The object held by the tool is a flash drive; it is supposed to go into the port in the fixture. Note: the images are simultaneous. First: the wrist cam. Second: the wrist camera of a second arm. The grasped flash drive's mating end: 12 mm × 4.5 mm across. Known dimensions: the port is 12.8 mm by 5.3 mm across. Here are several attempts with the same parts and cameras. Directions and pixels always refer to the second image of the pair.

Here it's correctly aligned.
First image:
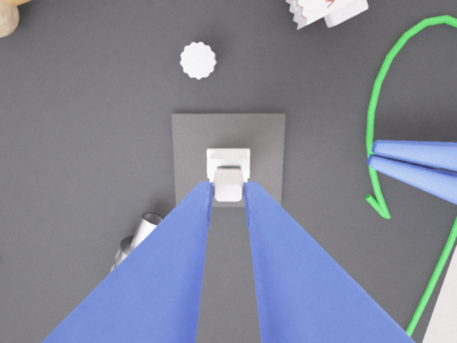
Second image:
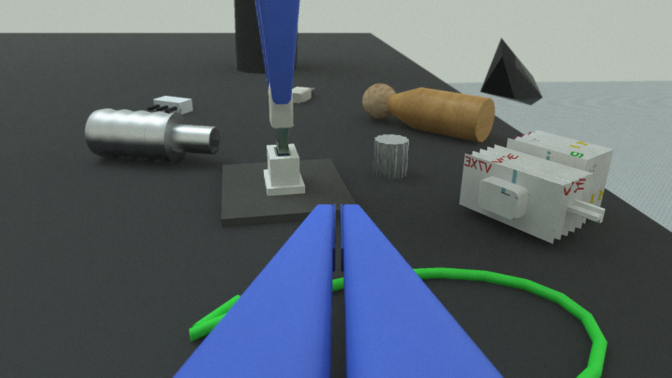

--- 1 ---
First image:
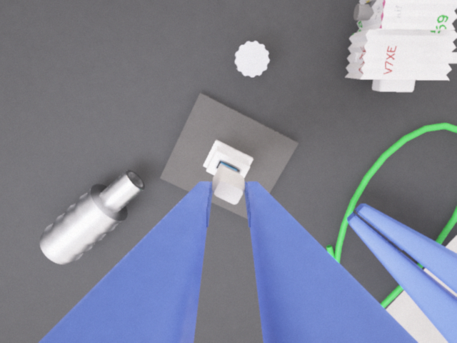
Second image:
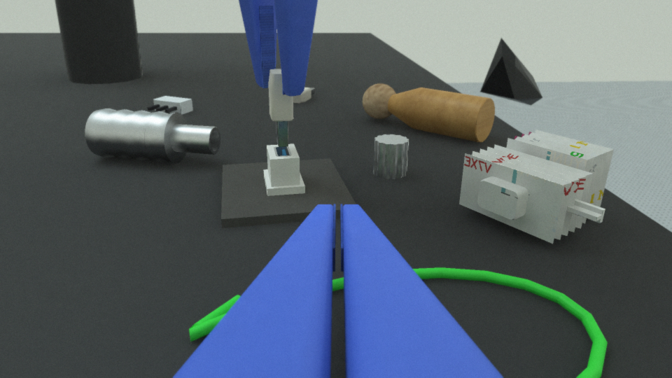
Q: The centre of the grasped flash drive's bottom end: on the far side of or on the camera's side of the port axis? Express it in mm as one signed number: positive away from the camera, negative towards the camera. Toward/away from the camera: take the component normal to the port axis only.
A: -0.2
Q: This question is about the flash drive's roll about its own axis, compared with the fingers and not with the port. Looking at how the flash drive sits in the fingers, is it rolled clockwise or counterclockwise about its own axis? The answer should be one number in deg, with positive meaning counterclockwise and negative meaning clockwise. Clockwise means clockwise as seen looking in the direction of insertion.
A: -27
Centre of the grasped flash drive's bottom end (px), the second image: (282, 143)
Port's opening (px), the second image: (282, 151)

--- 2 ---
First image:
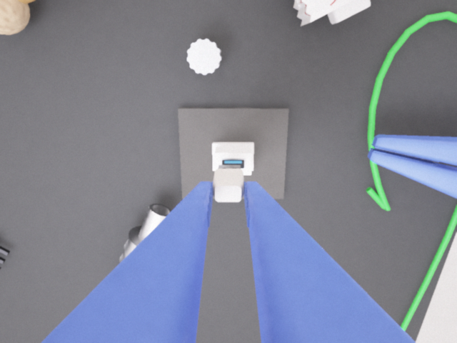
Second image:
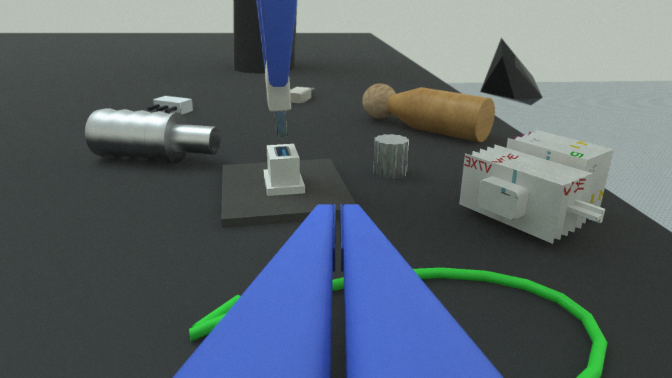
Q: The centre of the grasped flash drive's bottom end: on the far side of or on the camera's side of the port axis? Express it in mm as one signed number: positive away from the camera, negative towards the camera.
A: +2.0
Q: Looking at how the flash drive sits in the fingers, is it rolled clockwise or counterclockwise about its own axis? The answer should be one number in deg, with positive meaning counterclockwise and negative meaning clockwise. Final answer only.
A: 0
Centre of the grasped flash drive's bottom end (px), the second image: (281, 133)
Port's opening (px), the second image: (282, 151)

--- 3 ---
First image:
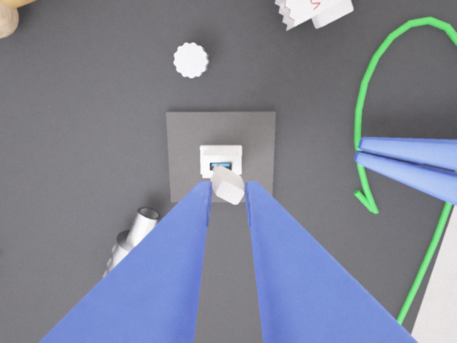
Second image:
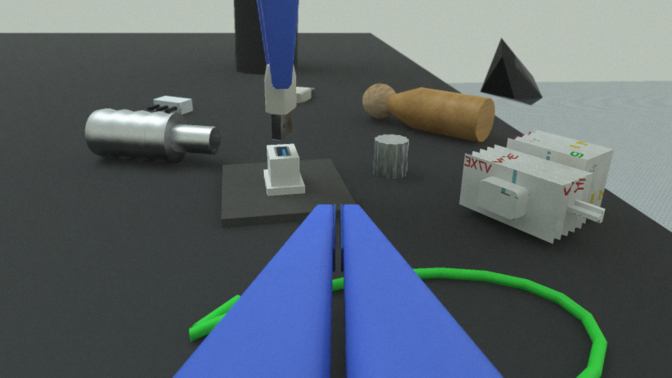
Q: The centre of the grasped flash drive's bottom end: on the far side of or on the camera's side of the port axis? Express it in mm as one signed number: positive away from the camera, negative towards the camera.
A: -2.0
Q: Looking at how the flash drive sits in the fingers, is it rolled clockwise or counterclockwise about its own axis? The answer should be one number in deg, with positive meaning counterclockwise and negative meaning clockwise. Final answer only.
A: -30
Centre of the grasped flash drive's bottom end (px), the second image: (282, 135)
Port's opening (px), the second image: (282, 151)

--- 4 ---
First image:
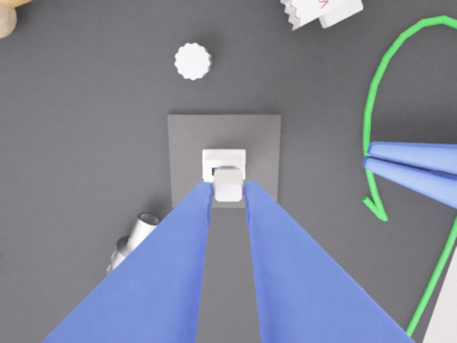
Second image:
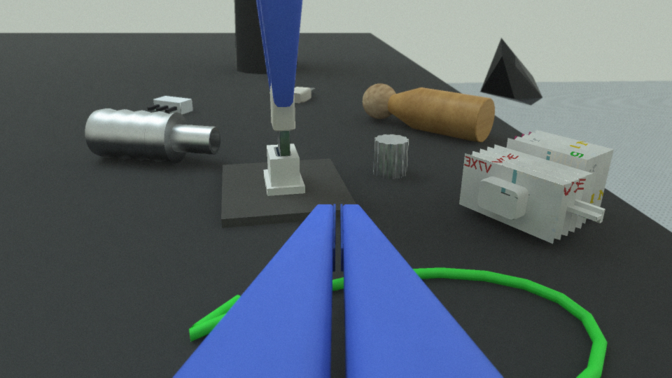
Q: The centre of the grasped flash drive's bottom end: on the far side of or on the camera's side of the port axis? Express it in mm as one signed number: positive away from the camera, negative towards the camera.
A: -2.8
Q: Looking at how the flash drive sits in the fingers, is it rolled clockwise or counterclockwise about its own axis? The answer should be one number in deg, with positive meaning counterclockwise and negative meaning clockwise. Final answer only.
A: 0
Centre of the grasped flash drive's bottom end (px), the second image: (284, 151)
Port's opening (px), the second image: (282, 151)

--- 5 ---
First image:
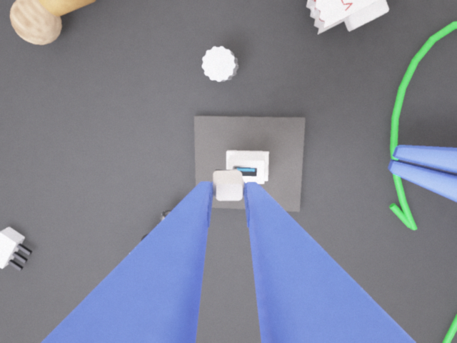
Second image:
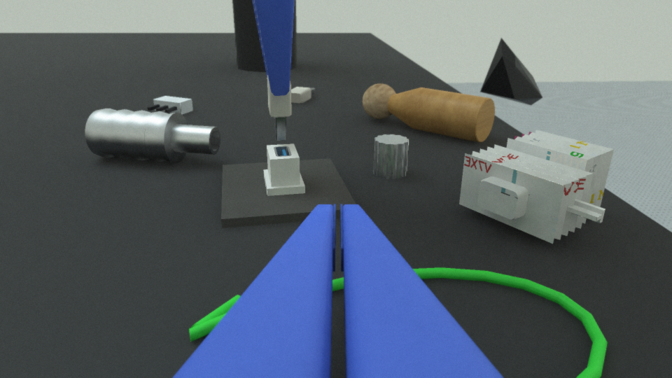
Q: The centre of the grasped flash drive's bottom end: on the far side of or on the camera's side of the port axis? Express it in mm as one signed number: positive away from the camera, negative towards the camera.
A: +10.1
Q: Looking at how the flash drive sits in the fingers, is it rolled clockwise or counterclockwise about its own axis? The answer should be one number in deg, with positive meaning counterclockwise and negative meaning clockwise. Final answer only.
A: 0
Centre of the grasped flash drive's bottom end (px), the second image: (280, 134)
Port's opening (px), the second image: (282, 151)
